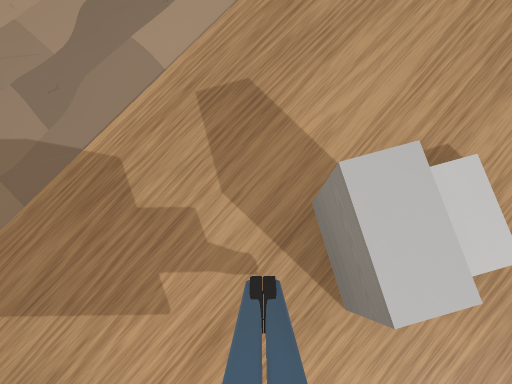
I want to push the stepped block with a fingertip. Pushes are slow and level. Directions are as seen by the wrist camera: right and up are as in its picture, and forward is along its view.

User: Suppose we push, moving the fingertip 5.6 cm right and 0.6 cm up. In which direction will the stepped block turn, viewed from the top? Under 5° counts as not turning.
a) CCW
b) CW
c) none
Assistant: a

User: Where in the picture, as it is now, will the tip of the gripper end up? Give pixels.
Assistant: [383, 269]

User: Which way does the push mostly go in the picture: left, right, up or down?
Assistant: right
